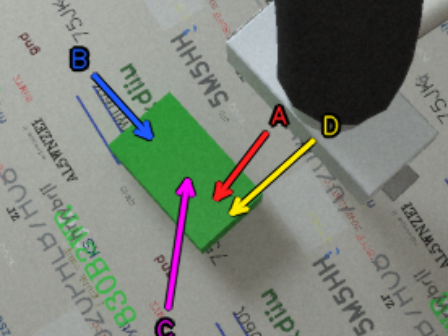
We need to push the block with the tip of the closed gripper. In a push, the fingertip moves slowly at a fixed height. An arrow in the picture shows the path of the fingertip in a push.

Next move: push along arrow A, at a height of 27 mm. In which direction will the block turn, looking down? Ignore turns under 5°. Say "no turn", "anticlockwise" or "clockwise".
clockwise
